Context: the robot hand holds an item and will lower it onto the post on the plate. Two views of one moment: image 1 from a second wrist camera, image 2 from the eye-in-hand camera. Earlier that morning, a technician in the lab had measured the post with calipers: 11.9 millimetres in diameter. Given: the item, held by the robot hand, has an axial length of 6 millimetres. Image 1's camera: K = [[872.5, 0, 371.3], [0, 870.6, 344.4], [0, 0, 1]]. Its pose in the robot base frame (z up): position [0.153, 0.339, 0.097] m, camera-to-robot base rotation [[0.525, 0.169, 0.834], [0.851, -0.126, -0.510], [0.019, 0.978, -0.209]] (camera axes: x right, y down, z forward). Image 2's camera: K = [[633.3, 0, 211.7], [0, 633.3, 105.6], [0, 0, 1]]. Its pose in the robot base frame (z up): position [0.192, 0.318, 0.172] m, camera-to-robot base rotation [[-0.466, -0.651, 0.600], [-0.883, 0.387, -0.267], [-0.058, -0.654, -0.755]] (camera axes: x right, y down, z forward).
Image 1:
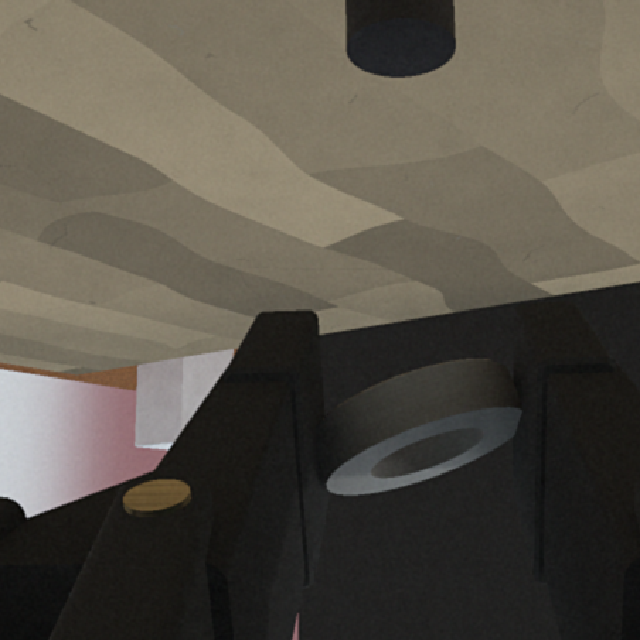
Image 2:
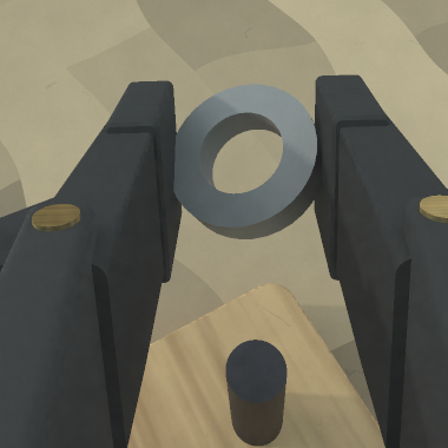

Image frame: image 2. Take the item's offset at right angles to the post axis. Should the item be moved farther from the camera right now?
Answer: No
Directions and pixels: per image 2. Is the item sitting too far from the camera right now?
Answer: Yes
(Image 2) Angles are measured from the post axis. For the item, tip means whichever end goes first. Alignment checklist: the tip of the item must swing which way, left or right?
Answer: left
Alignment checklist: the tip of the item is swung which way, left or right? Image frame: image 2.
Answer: right
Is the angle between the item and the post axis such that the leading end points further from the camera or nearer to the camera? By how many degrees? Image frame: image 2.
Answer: 10.4° further
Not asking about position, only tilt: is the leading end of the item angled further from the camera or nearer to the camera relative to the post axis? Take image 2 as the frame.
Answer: Further
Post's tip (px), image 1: (401, 49)
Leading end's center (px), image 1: (410, 406)
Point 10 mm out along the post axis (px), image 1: (403, 135)
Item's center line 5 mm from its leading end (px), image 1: (424, 443)
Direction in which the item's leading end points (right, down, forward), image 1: [-0.31, -0.87, 0.37]
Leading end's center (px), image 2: (252, 167)
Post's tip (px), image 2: (256, 370)
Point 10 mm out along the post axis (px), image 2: (255, 351)
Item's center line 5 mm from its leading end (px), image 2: (242, 155)
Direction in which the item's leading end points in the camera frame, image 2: [0.36, 0.48, 0.80]
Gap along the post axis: 35.9 mm
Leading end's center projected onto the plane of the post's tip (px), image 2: (253, 263)
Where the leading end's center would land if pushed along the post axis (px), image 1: (402, 139)
